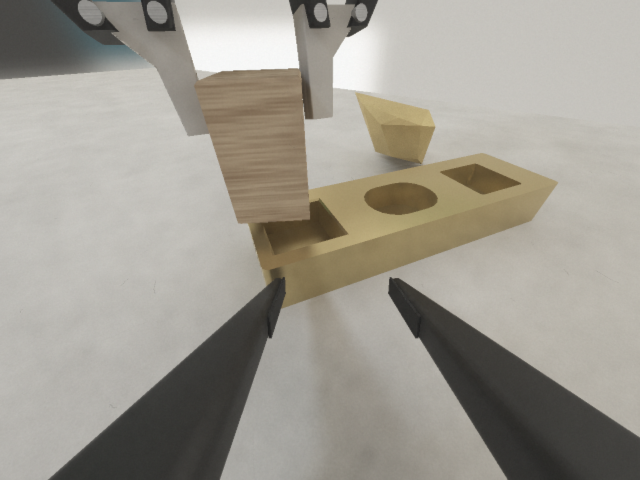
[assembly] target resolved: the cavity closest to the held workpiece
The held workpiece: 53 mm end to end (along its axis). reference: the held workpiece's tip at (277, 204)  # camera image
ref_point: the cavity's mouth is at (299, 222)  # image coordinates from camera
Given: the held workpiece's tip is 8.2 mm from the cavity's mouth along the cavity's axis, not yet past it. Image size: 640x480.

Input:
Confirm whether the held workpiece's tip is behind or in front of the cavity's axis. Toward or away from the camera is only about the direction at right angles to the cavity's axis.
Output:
Behind
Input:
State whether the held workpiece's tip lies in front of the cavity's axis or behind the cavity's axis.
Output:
Behind
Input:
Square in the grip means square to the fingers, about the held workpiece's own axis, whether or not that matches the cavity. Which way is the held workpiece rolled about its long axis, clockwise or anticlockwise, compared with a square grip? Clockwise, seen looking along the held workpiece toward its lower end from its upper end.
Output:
Clockwise
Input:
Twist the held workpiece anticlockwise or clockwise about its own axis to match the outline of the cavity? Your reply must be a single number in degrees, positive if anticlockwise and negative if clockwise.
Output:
19
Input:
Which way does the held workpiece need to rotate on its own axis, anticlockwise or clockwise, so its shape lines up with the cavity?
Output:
Anticlockwise
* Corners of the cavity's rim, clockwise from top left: (258, 212), (318, 198), (346, 233), (274, 253)
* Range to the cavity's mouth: 12.0 cm
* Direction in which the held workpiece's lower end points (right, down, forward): [0.02, 0.75, 0.66]
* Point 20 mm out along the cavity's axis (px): (296, 186)
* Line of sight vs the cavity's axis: 54°
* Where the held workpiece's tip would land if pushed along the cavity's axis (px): (279, 217)
